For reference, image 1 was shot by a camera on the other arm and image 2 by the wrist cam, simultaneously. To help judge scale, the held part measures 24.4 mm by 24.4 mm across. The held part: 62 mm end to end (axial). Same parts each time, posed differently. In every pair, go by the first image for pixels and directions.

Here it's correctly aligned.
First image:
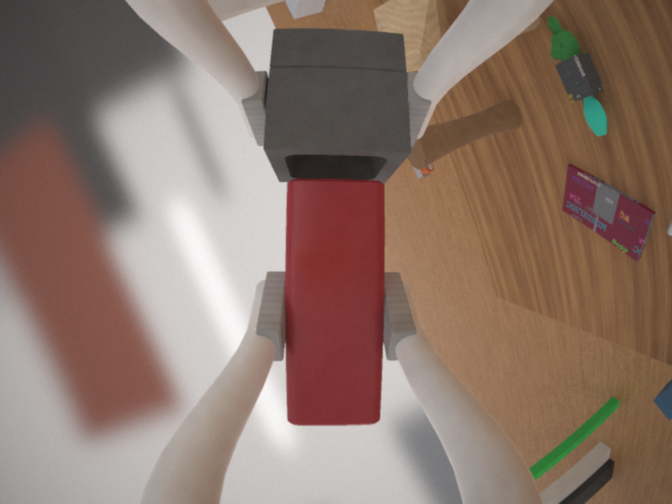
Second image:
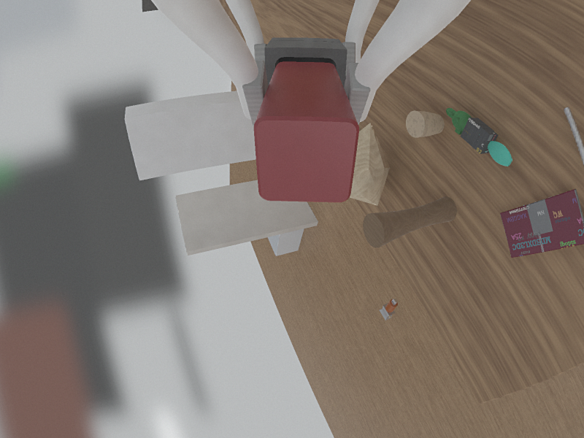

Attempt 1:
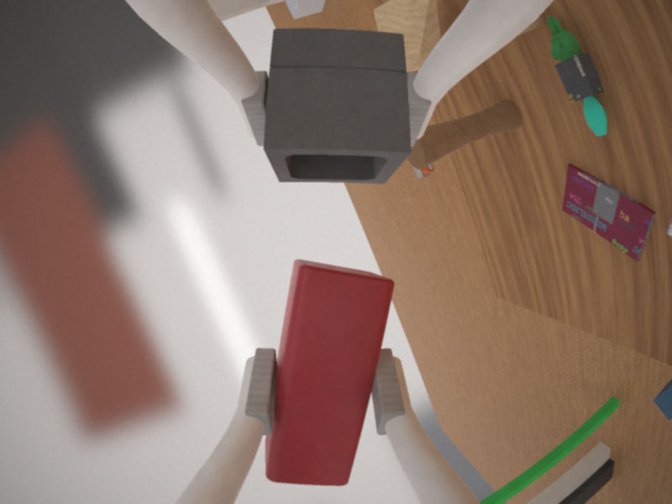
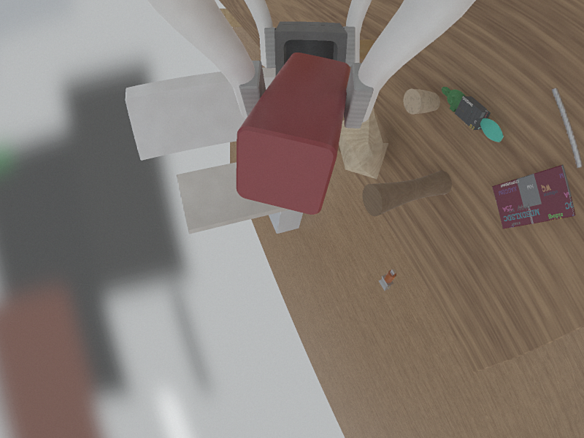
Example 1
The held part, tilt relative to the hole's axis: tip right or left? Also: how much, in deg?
10 degrees right

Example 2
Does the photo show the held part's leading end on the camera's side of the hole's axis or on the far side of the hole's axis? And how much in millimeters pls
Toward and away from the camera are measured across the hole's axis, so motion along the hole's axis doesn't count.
0.1 mm to the far side

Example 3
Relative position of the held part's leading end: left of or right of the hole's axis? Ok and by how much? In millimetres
2.1 mm right

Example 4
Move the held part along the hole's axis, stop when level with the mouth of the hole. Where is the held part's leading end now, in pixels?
x=342, y=169

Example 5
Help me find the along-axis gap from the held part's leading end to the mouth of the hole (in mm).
27.5

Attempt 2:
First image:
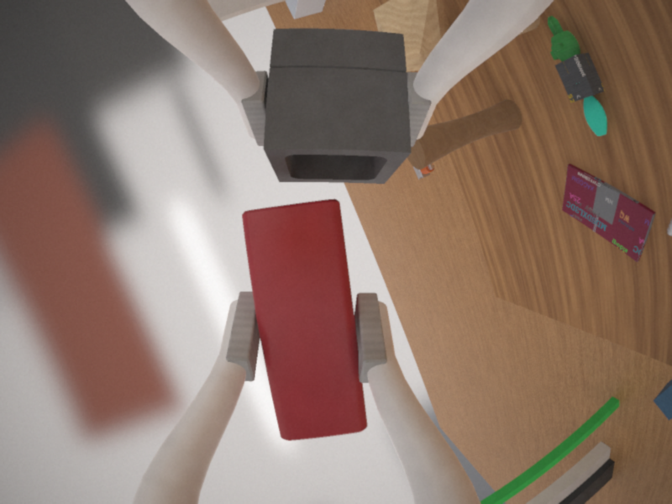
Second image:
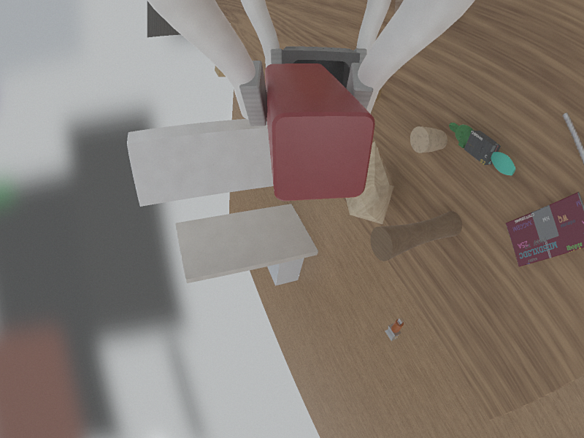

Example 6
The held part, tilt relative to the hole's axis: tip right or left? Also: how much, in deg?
8 degrees left

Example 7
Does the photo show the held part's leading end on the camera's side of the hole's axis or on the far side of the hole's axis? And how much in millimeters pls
0.3 mm to the camera's side

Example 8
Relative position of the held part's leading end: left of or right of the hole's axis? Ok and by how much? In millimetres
11.3 mm left

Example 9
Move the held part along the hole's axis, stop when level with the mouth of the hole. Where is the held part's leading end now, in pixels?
x=293, y=167

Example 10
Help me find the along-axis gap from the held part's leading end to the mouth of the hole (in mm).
11.3

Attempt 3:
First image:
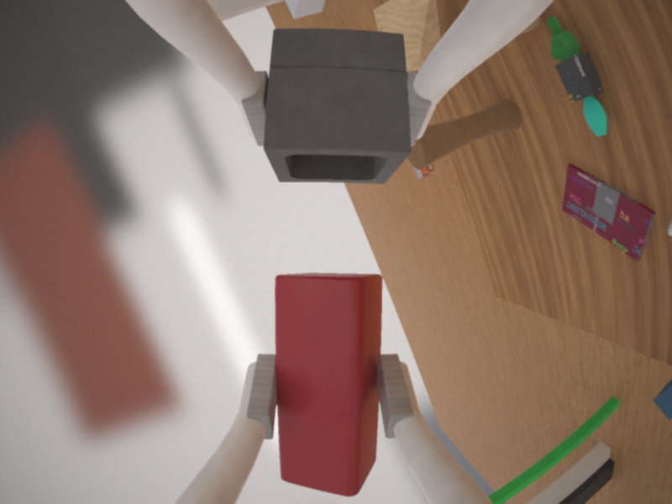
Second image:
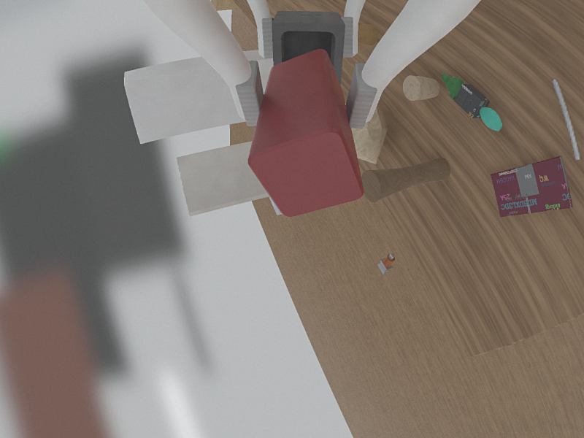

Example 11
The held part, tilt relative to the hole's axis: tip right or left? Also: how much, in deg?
0 degrees

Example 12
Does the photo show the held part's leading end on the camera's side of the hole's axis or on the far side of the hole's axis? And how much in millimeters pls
2.1 mm to the far side

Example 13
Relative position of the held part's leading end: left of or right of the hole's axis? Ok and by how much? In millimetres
0.5 mm left

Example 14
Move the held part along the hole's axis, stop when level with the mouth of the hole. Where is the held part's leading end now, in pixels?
x=332, y=170

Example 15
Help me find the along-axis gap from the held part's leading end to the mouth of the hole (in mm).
29.2

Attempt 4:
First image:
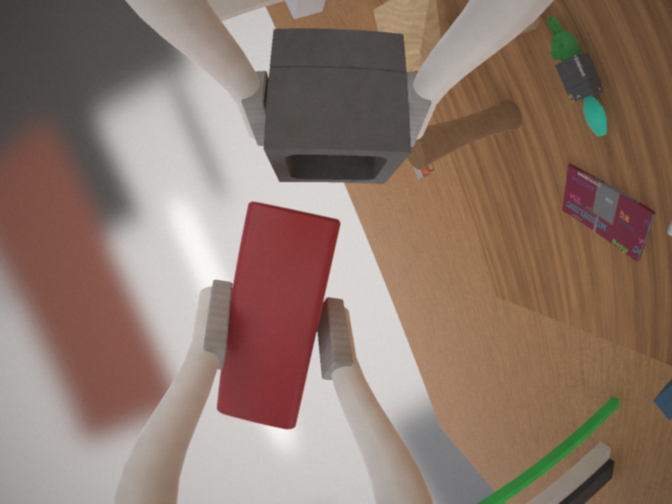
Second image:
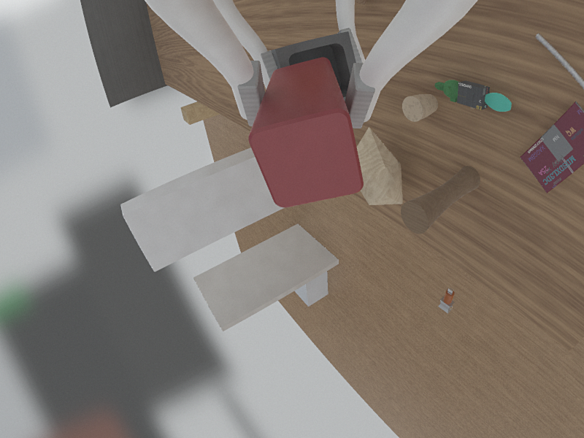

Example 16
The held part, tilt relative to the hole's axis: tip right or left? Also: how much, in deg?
12 degrees right

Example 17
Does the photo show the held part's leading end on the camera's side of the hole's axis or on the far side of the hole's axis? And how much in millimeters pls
3.2 mm to the far side

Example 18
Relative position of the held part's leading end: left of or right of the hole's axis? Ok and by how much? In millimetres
9.9 mm left

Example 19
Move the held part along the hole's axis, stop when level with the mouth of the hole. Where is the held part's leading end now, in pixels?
x=299, y=171

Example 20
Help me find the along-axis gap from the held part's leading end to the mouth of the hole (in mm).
11.4
